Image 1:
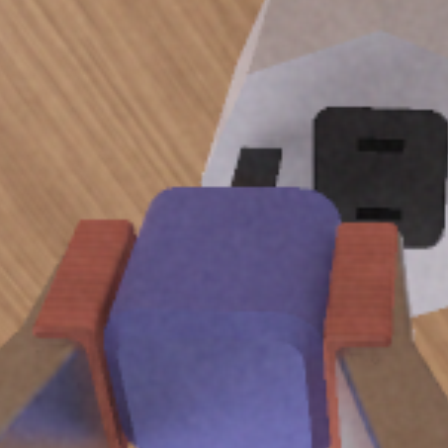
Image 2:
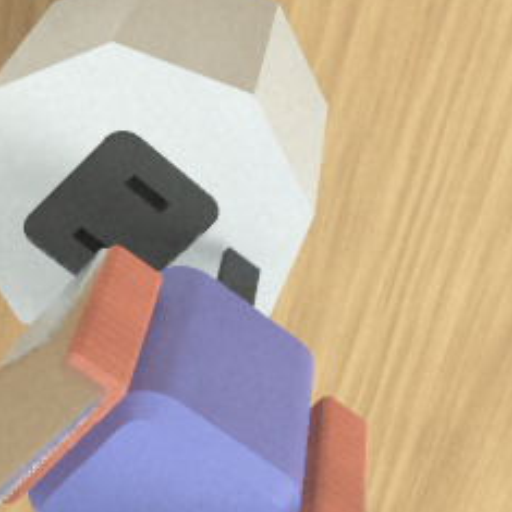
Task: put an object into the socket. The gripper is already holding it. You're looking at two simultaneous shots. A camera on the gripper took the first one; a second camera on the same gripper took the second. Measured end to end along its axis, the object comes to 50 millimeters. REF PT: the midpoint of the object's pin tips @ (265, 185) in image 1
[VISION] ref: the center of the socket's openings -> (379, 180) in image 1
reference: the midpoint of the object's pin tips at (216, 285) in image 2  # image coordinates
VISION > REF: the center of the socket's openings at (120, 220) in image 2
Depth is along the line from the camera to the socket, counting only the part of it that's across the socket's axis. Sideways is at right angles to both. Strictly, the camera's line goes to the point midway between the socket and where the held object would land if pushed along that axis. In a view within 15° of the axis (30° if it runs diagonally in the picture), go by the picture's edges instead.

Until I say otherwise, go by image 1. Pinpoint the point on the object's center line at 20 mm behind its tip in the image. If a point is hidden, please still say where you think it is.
(247, 261)

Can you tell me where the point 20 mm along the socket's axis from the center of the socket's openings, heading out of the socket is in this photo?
(374, 257)

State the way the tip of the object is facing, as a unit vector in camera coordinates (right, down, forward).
[0.00, -0.47, 0.88]

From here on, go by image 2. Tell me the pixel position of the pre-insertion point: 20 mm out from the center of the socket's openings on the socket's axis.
(91, 291)

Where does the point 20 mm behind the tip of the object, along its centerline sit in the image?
(198, 362)

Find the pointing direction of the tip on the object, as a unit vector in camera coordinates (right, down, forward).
[0.00, -0.47, 0.88]

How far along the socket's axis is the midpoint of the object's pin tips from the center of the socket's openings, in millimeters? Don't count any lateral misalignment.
0.2 mm

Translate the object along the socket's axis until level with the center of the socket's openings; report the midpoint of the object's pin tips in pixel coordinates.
(216, 284)

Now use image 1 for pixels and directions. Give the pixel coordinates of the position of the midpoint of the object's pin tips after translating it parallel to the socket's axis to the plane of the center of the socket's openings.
(265, 184)

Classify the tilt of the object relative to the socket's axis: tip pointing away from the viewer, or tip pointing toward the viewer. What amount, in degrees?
0.4° away

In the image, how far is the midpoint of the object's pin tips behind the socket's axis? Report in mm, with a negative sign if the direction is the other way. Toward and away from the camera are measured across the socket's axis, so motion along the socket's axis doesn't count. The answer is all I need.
3.9

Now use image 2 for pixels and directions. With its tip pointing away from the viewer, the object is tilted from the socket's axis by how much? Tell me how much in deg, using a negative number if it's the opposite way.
-0.6

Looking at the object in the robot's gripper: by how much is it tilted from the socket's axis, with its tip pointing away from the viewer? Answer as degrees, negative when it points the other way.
-0.6

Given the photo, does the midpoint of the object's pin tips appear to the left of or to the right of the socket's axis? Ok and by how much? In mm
17.0 mm right
